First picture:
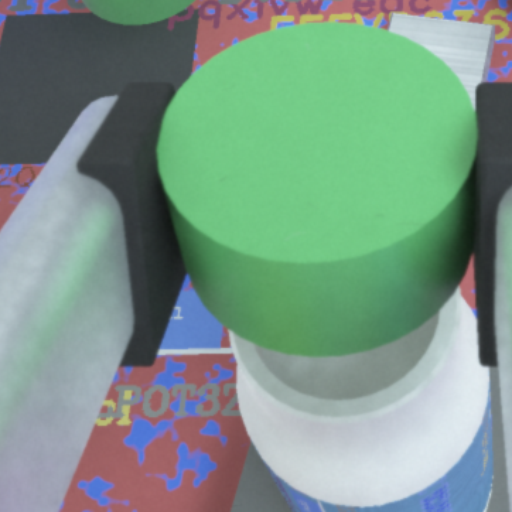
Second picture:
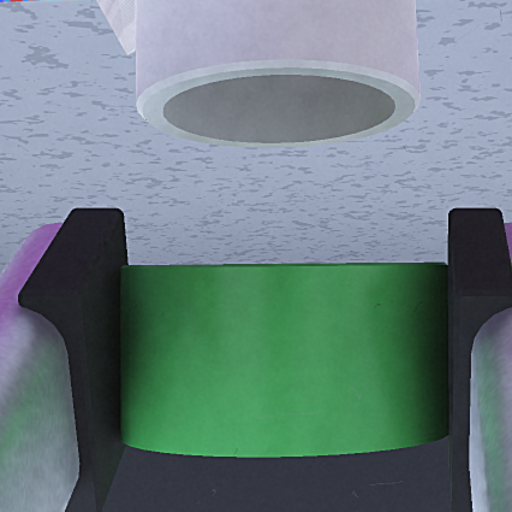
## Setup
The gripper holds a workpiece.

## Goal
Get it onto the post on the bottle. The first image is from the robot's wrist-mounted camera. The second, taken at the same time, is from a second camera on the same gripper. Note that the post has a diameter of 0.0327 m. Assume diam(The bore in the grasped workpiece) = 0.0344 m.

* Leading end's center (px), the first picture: (330, 231)
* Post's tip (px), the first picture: (344, 306)
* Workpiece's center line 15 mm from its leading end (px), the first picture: (321, 155)
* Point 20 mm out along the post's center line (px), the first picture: (325, 242)
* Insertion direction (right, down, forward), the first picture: [0.05, 0.55, 0.83]
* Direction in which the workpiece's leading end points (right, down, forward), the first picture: [0.01, 0.69, 0.73]
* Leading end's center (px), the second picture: (286, 263)
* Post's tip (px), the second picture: (280, 111)
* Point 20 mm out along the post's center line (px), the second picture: (285, 282)
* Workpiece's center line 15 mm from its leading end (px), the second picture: (286, 394)
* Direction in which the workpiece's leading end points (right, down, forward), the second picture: [-0.01, -1.00, 0.04]
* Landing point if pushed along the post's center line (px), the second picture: (281, 118)
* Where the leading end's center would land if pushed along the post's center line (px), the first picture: (345, 287)
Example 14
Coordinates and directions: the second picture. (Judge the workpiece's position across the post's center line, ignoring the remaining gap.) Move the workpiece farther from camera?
No
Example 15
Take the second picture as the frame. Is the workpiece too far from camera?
Yes
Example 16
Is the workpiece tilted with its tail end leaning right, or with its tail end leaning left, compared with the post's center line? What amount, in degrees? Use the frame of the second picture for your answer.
Left, 1°
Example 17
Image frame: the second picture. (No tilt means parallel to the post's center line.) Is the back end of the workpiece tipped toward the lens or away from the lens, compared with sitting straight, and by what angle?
Away from the lens, 10°
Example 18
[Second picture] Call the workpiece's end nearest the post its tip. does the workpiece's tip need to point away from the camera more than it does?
yes
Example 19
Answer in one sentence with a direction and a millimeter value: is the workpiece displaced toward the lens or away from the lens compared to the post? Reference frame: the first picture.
It is displaced 3 mm away from the lens.
